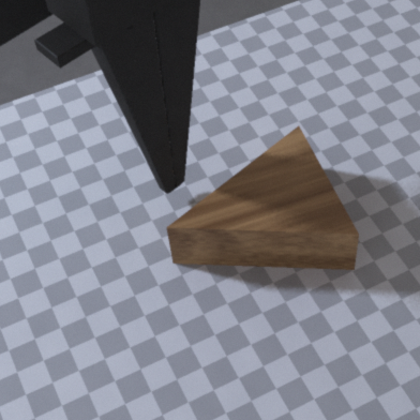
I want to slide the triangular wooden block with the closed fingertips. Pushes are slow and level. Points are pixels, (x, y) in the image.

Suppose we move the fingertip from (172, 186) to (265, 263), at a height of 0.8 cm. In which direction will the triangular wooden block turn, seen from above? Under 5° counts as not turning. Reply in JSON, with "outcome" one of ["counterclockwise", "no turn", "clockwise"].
{"outcome": "counterclockwise"}
